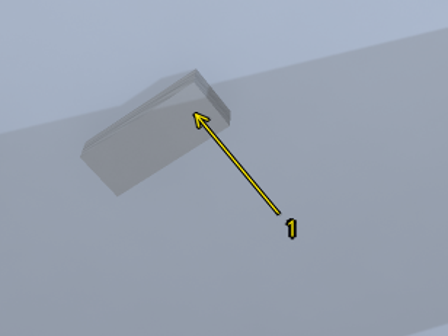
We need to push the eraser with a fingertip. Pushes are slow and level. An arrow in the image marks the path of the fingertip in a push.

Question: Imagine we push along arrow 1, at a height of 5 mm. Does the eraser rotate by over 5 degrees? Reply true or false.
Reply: true
